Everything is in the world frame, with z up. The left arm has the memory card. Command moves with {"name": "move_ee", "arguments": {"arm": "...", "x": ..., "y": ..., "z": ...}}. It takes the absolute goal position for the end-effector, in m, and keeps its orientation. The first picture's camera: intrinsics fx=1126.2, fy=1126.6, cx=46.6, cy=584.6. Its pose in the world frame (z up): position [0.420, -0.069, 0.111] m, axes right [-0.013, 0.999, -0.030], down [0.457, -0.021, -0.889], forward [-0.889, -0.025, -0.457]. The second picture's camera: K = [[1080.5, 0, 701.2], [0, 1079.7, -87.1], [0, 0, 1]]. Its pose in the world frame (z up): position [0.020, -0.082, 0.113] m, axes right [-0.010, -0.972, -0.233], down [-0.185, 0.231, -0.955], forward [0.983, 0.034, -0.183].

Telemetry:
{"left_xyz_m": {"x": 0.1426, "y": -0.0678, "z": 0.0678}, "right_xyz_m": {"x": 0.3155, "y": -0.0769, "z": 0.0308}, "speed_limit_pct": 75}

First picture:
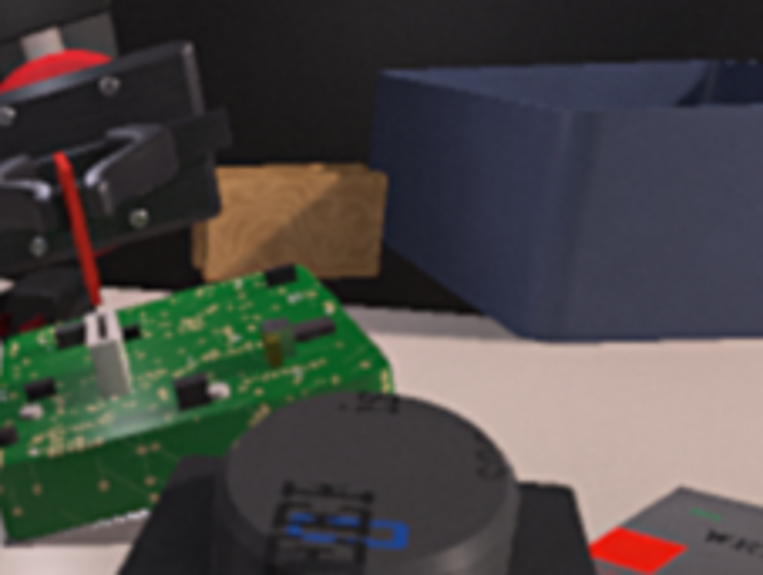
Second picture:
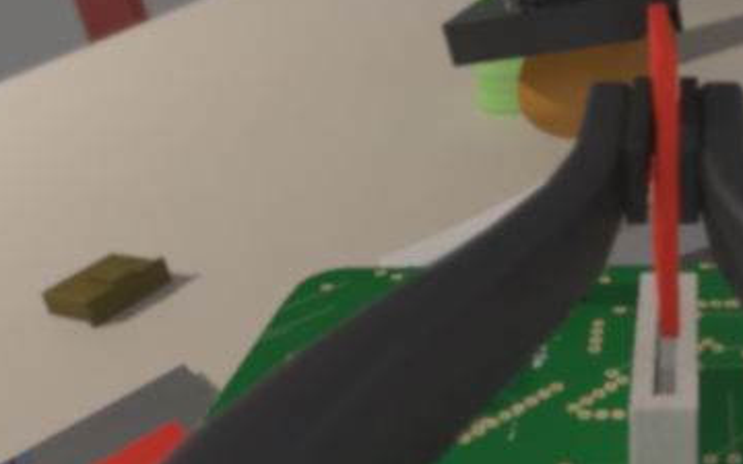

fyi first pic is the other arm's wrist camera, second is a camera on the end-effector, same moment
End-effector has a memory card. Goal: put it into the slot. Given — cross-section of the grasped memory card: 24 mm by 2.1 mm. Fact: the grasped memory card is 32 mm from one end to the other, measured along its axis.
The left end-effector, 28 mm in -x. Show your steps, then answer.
Now at {"x": 0.1426, "y": -0.0678, "z": 0.0678}
Move by {"x": -0.0280, "y": 0.0000, "z": 0.0000}
x: 0.1426 - 0.0280 = 0.1146
y: -0.0678 + 0.0000 = -0.0678
z: 0.0678 + 0.0000 = 0.0678
Answer: {"name": "move_ee", "arguments": {"arm": "left", "x": 0.1146, "y": -0.0678, "z": 0.0678}}
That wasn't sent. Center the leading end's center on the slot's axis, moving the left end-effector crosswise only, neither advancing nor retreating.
{"name": "move_ee", "arguments": {"arm": "left", "x": 0.1451, "y": -0.0679, "z": 0.0678}}
